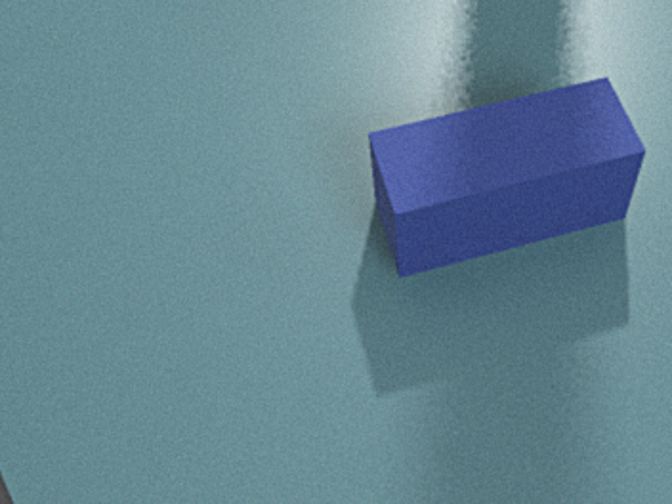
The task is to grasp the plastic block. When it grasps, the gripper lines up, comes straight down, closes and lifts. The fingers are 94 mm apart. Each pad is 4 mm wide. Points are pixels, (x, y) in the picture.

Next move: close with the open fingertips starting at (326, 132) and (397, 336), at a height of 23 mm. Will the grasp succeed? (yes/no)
no
